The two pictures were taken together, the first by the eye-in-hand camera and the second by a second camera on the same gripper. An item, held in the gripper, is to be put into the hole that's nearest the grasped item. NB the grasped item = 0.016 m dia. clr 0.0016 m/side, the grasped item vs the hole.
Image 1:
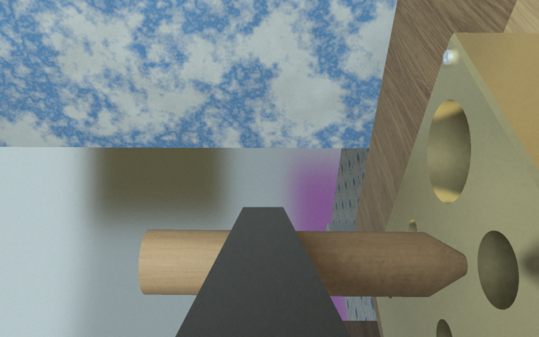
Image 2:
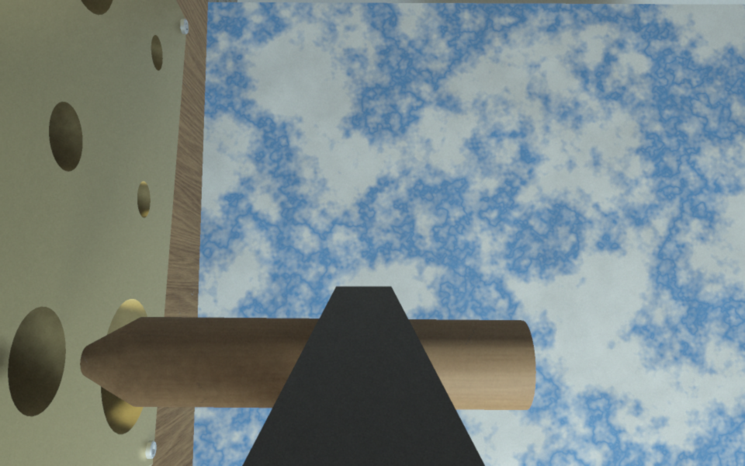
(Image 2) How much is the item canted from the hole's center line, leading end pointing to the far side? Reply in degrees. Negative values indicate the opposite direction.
0

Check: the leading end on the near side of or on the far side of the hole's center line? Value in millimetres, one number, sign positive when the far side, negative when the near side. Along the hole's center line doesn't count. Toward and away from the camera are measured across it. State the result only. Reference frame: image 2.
1.4

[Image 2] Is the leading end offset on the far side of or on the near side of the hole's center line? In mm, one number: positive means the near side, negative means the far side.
-1.4
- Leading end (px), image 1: (462, 264)
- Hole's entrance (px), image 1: (496, 269)
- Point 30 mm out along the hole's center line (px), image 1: (376, 268)
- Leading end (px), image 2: (87, 360)
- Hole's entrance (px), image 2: (39, 360)
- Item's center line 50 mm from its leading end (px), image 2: (362, 363)
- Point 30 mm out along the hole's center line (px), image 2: (206, 361)
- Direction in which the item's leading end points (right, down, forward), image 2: [-1.00, -0.01, 0.00]
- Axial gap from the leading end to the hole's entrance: 7.9 mm
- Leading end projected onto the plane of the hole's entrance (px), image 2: (43, 360)
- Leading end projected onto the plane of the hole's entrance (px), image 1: (494, 264)

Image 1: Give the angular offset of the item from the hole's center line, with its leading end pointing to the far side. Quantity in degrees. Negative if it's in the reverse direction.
0

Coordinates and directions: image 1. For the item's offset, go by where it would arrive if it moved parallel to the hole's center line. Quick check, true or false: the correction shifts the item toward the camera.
True
